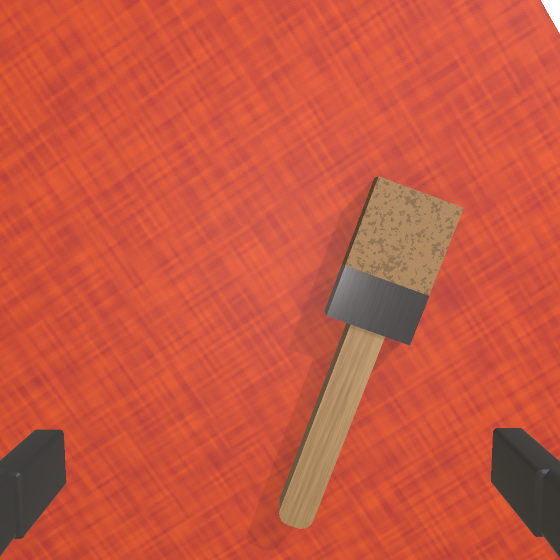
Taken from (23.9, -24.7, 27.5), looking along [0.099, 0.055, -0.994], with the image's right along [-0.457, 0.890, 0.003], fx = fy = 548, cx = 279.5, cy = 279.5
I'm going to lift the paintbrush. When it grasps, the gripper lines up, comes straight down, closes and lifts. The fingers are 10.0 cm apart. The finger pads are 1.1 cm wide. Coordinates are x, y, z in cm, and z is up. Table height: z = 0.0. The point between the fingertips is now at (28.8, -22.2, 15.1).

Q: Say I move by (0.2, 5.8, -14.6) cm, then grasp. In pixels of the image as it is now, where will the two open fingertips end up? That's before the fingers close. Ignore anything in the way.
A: (279, 384) and (476, 383)

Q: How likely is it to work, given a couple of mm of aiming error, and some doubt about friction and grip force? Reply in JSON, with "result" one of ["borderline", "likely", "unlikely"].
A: {"result": "likely"}

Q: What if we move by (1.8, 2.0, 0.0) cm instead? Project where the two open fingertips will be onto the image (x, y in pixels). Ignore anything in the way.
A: (110, 559) and (526, 557)

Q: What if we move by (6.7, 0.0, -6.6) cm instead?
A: (58, 534) and (332, 533)

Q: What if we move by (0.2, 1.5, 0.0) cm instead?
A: (122, 491) and (542, 489)
